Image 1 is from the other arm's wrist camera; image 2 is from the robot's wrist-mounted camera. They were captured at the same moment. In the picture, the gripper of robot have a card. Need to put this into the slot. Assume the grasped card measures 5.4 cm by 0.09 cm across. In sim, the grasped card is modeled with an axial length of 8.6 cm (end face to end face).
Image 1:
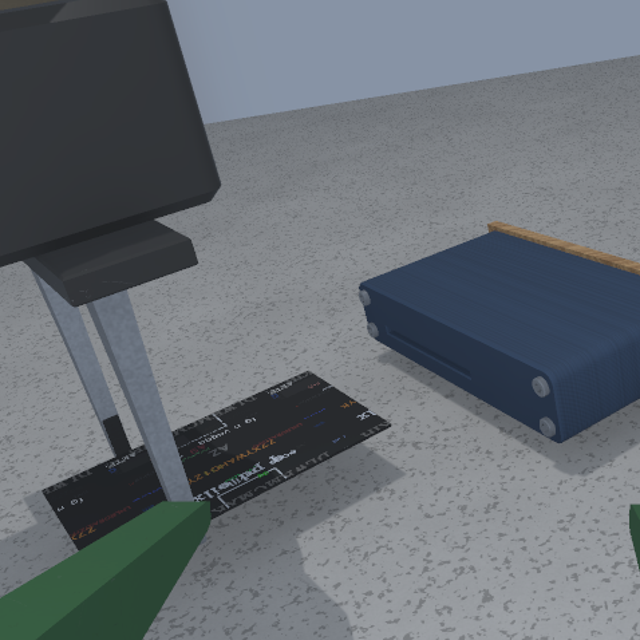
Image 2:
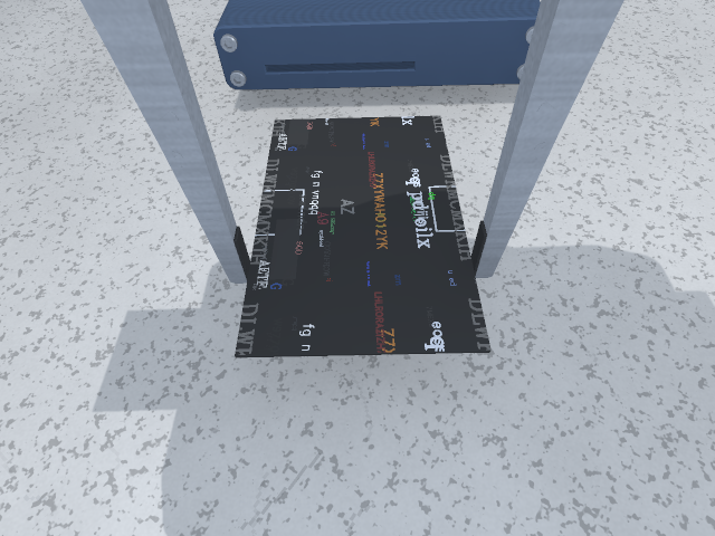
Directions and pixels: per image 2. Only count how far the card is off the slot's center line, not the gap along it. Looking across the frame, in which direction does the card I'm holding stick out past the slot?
To the right.
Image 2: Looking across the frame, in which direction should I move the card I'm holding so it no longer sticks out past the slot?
To the left.
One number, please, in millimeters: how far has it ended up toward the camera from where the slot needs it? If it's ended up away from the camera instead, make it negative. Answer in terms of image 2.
+1.8 mm
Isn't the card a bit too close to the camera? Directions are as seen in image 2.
Yes
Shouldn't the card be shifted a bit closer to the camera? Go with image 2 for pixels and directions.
No
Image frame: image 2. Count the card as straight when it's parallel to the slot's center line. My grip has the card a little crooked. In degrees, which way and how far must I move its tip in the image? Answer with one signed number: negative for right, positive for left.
-2.3°
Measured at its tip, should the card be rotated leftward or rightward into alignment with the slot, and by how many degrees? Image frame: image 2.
Rightward, 2.3°
